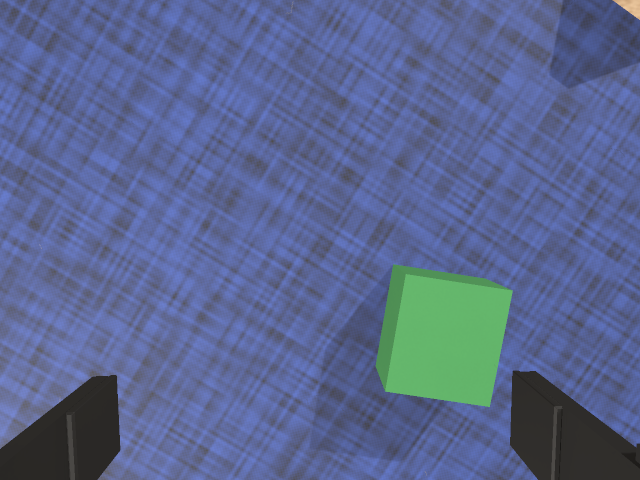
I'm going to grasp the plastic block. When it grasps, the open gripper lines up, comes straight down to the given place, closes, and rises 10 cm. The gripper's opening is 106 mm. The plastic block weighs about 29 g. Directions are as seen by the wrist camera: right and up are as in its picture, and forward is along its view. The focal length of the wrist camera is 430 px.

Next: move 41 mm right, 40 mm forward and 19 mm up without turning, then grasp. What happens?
It's held firmly, and lifts cleanly.

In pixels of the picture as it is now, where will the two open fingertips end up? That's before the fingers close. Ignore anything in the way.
[283, 315] and [573, 313]

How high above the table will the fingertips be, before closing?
7 mm
